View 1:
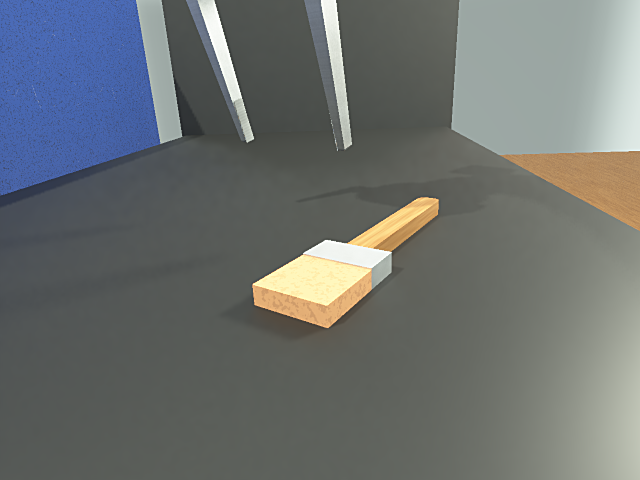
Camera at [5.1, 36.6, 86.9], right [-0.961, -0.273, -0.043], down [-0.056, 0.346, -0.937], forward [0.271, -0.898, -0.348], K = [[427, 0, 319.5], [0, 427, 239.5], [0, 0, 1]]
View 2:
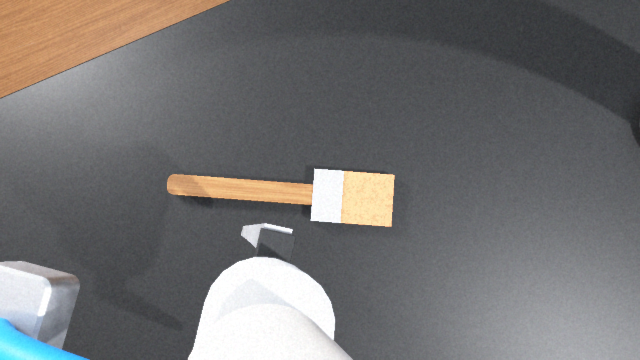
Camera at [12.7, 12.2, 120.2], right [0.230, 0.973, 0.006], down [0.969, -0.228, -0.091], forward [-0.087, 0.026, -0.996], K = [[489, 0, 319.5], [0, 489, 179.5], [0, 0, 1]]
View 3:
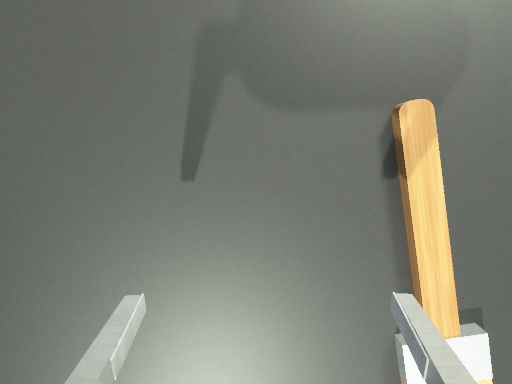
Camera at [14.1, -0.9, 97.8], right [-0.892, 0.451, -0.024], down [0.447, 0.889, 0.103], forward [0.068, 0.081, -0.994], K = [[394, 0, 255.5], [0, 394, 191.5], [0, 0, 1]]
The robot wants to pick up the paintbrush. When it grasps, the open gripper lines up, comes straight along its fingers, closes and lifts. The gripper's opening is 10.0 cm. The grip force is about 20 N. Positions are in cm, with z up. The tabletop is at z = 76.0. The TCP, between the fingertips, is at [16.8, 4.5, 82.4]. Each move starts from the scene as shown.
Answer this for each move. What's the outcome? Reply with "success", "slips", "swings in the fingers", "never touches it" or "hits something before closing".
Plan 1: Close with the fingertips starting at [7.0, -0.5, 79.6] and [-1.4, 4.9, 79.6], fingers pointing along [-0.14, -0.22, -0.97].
never touches it
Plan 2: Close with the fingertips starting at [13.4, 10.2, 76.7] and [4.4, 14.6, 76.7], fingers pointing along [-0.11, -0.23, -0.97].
success
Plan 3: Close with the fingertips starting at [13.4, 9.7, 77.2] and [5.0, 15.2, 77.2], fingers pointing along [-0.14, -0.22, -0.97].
slips
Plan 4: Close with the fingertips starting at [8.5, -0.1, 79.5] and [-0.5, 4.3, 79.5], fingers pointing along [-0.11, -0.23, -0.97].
never touches it
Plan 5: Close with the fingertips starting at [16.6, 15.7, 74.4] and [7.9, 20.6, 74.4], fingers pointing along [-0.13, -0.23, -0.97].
hits something before closing
